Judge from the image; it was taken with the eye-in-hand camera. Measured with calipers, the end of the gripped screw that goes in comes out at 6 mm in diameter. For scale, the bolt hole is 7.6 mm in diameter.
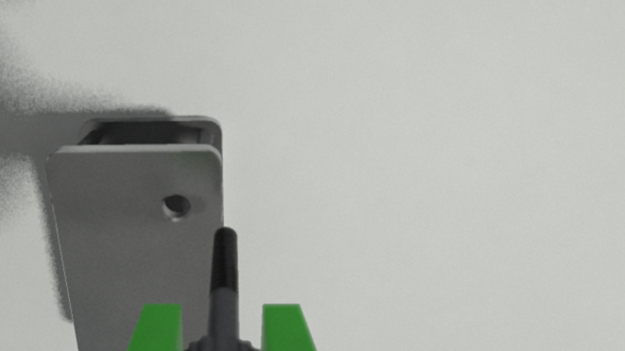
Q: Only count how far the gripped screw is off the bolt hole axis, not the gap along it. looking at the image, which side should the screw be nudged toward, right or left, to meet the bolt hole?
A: left
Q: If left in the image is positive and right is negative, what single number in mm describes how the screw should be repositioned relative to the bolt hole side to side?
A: +14.1 mm
